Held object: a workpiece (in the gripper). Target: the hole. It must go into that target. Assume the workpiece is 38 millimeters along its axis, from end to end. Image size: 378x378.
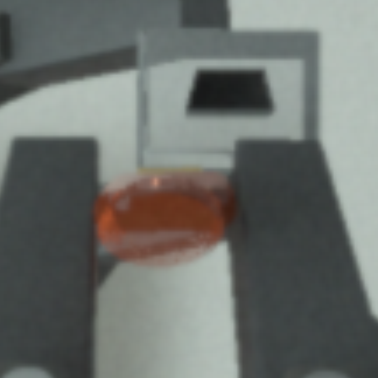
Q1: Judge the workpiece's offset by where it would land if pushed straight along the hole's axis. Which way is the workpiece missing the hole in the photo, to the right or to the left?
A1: It's missing it to the left.

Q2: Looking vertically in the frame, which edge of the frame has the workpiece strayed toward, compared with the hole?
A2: The bottom edge

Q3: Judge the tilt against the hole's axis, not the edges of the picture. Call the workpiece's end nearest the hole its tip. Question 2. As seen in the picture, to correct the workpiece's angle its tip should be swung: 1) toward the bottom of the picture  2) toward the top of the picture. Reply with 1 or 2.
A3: 1
